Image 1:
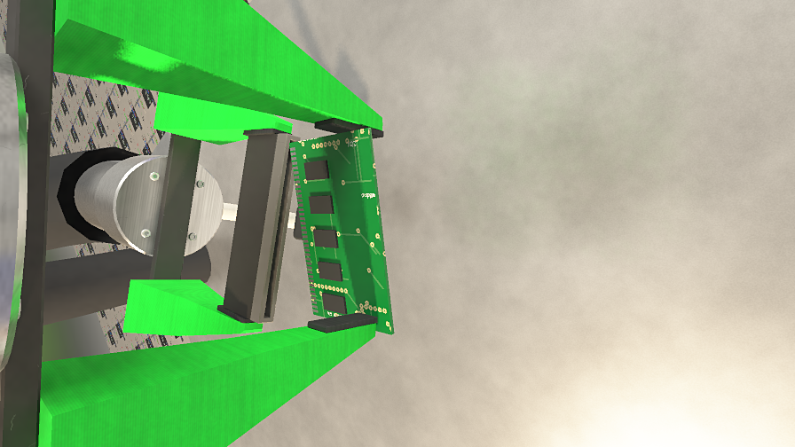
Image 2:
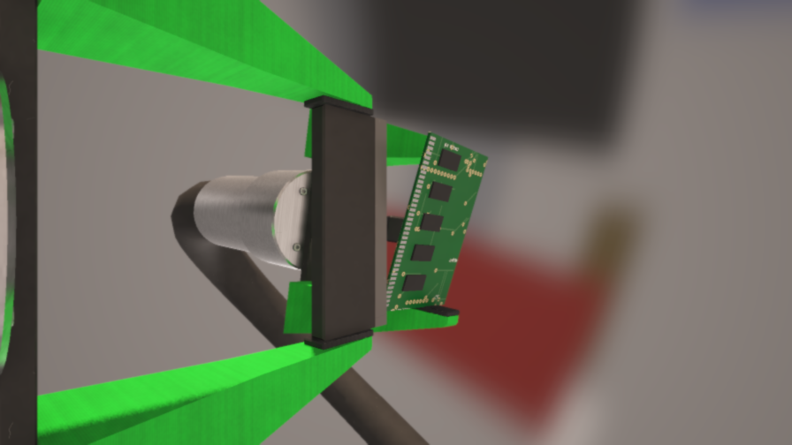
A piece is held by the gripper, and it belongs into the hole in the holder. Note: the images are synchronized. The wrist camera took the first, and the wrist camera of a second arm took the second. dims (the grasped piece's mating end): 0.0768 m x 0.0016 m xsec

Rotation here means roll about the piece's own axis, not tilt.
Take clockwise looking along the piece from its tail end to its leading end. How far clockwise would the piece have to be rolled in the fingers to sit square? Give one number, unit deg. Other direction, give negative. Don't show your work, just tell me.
12
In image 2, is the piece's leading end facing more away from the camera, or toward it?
Toward
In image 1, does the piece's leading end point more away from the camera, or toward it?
Away
